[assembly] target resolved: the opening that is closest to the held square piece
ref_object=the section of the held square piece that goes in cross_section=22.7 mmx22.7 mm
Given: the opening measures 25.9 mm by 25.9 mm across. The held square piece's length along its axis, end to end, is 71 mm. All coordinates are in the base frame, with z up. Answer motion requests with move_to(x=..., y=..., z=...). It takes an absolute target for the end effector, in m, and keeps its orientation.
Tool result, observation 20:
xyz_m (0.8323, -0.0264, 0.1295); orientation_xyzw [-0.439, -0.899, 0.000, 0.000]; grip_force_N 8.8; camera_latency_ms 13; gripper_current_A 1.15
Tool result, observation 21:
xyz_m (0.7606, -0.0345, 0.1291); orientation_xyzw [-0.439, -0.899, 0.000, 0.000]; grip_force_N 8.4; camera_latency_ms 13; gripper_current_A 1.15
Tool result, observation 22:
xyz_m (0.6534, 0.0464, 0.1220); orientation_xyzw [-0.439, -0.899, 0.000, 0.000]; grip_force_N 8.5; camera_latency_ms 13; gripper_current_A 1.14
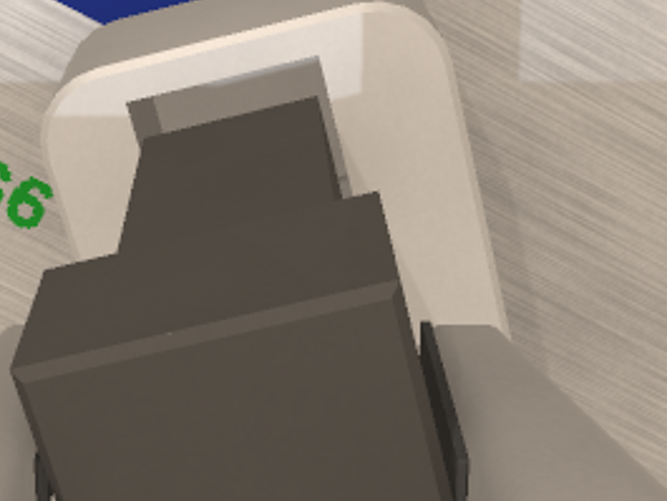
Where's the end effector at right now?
(0.6534, 0.0464, 0.1220)
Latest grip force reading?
8.5 N
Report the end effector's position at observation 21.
(0.7606, -0.0345, 0.1291)
